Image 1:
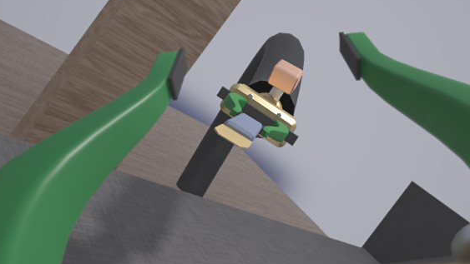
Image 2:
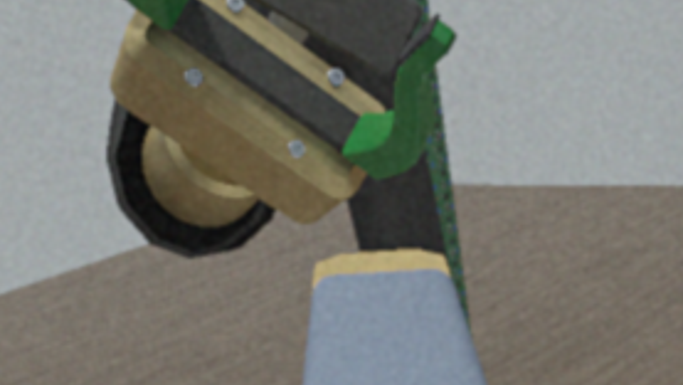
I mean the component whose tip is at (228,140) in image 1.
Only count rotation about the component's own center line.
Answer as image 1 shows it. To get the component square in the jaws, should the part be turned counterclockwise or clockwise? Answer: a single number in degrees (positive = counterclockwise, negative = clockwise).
-2

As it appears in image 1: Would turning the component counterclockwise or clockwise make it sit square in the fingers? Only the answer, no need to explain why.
Clockwise

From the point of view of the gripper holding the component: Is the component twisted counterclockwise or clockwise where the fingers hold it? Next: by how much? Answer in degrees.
Clockwise, 2°
